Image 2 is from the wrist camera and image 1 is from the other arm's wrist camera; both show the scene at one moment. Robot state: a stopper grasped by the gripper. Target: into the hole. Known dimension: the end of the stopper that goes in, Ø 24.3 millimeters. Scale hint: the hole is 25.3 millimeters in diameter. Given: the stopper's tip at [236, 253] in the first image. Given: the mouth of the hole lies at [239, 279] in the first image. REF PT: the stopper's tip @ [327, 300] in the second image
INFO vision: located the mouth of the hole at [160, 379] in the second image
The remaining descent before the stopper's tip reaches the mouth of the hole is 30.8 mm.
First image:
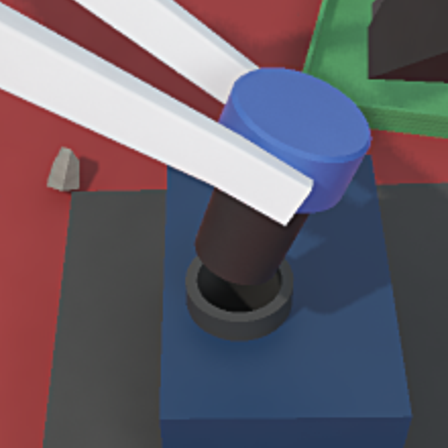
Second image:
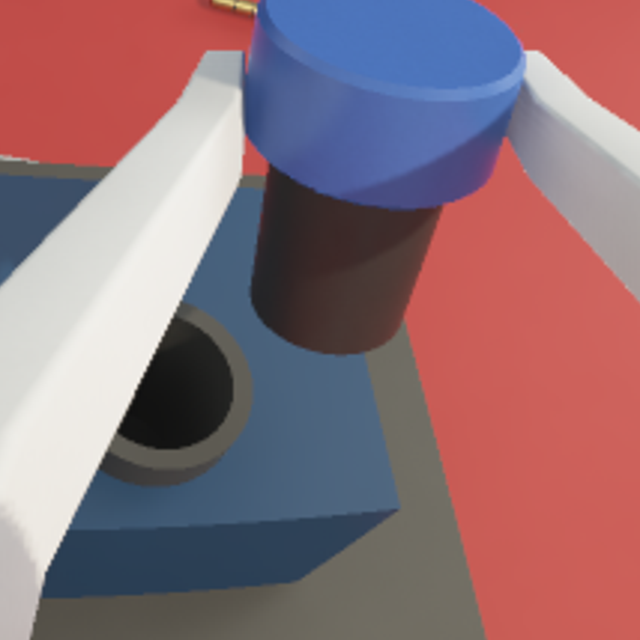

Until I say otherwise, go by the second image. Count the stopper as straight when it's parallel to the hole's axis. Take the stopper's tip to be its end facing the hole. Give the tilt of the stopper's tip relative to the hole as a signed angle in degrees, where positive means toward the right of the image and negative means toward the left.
+8.5°
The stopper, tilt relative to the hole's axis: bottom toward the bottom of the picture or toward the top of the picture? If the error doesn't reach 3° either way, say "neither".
down
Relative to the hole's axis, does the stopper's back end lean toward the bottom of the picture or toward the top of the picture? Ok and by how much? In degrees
up, 18.0°
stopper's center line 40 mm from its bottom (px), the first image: [294, 130]
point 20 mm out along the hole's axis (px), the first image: [239, 232]
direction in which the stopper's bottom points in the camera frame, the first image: [-0.28, 0.64, 0.71]
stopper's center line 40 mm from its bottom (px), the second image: [385, 62]
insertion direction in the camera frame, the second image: [-0.32, 0.64, 0.70]
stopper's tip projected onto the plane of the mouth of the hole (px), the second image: [262, 385]
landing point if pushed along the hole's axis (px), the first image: [235, 326]
